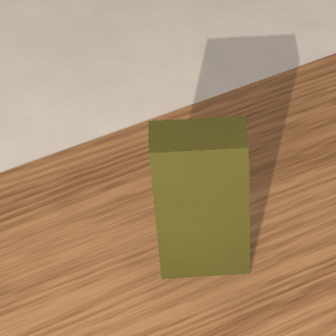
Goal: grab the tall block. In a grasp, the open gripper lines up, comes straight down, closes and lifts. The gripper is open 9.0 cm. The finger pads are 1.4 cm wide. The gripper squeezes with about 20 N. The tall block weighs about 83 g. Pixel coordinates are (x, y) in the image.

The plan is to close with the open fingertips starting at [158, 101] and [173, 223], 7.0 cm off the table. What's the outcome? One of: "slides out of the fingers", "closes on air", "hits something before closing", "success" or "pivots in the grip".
success
